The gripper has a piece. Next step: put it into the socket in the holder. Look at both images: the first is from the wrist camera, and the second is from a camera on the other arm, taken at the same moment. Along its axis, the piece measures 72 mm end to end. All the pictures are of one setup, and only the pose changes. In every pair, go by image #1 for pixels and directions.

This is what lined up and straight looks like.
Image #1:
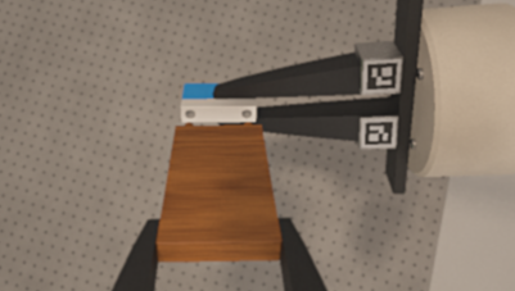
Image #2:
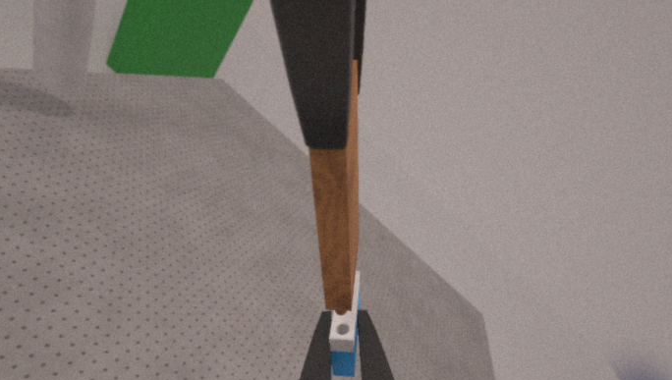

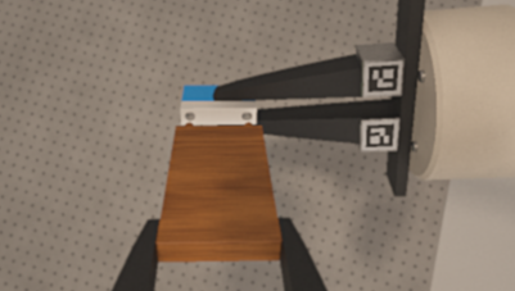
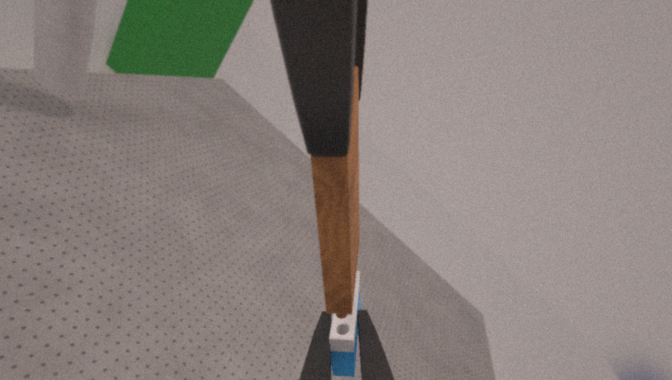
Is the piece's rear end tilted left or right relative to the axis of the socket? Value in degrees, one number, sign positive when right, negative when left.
0

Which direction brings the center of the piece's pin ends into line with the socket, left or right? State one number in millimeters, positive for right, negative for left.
-0.1

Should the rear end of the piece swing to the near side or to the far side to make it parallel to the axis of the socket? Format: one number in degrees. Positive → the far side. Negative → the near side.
0

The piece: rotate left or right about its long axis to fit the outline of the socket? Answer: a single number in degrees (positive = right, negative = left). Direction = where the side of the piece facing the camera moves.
0
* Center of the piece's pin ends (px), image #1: (218, 125)
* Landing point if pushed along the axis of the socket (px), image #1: (218, 116)

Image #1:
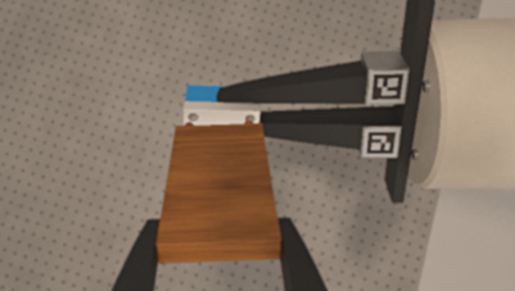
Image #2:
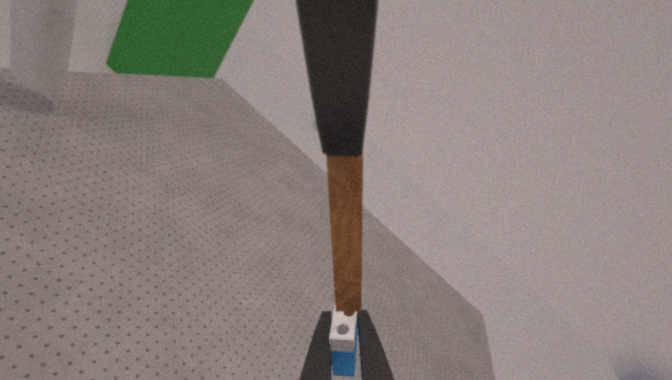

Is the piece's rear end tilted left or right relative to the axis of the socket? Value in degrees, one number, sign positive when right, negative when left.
0

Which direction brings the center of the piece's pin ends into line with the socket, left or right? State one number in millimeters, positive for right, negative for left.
1.2

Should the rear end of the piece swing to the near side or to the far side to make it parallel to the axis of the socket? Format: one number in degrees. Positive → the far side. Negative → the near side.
1

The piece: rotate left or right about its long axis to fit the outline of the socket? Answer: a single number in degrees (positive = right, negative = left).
4
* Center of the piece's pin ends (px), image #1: (219, 124)
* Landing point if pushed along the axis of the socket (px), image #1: (219, 115)

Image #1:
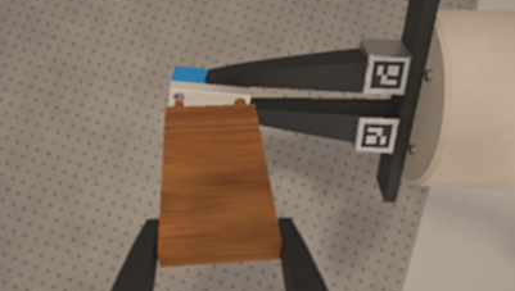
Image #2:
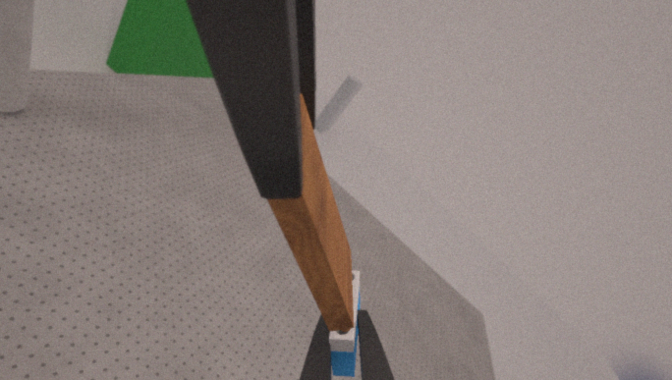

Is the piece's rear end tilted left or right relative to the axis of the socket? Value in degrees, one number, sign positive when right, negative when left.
4

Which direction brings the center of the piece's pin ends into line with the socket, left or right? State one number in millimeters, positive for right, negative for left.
0.0

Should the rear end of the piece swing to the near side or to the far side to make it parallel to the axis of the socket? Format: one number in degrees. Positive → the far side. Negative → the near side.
-11

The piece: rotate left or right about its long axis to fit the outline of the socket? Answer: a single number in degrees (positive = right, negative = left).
6
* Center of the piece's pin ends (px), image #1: (209, 102)
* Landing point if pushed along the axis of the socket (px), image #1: (209, 100)
